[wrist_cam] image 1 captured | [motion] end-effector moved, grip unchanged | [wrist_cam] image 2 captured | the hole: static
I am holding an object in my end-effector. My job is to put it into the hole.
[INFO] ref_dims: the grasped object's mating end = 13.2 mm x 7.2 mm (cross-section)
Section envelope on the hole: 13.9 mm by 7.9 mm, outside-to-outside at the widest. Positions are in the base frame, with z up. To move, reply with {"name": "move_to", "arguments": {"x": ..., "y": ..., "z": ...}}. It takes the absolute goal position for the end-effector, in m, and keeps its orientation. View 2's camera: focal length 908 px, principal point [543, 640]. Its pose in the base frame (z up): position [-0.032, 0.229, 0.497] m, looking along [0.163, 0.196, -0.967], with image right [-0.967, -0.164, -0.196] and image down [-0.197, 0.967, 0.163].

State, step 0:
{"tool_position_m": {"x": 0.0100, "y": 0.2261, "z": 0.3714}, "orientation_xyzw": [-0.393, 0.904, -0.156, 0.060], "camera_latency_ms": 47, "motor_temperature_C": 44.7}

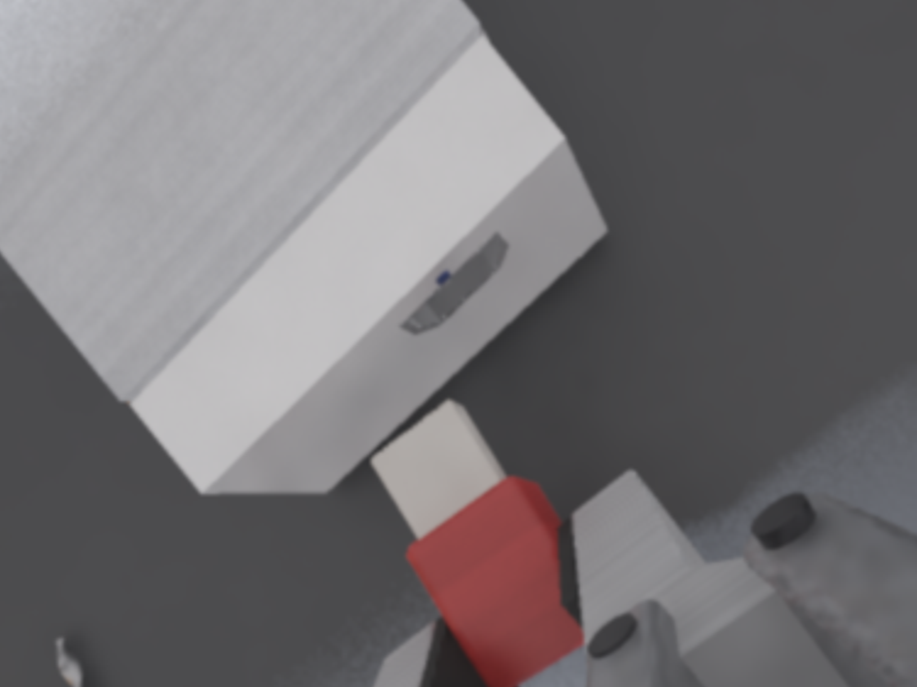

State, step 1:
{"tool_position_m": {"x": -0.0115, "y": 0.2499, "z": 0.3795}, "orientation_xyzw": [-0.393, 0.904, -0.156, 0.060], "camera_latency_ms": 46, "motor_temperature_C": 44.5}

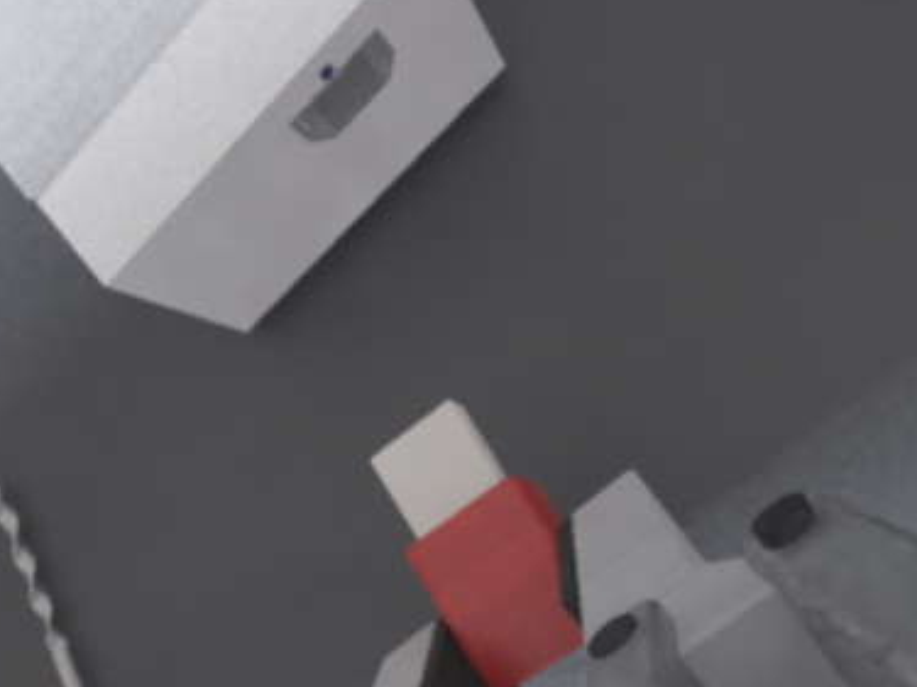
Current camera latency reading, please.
46 ms

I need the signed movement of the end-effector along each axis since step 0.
{"x": -0.0215, "y": 0.0238, "z": 0.0081}

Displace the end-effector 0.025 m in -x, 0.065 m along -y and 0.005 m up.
{"name": "move_to", "arguments": {"x": -0.0365, "y": 0.1849, "z": 0.3845}}
